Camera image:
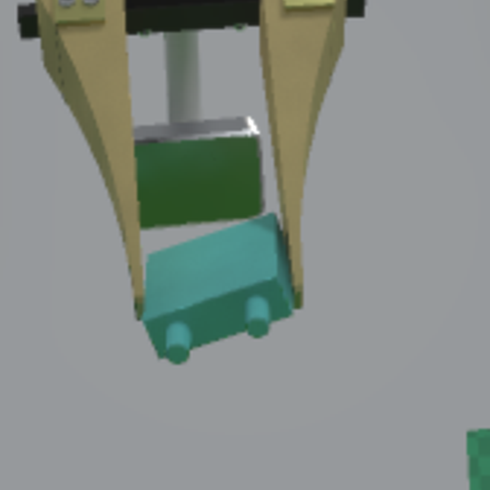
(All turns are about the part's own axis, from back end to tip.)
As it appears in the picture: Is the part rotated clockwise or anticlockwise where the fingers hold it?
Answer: anticlockwise
